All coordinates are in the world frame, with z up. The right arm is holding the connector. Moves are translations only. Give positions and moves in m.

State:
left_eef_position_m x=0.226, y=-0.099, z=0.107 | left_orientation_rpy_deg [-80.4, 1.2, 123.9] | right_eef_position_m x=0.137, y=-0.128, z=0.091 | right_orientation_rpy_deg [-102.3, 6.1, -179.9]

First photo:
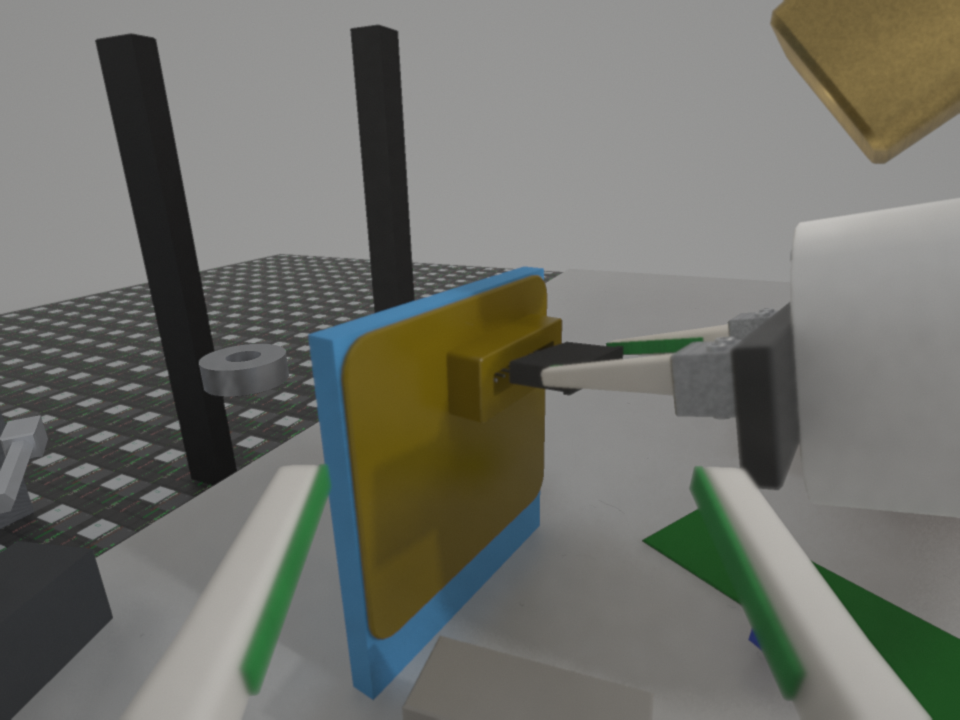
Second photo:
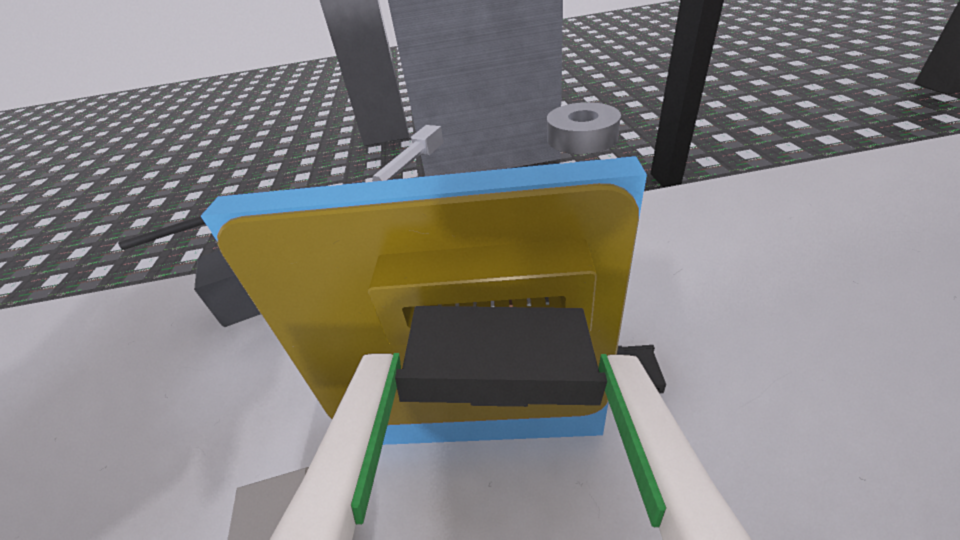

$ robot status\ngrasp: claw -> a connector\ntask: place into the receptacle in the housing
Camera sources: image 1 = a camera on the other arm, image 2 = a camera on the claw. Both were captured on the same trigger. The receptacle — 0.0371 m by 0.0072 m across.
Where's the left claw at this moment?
x=0.226, y=-0.099, z=0.107
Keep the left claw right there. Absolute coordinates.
x=0.226, y=-0.099, z=0.107
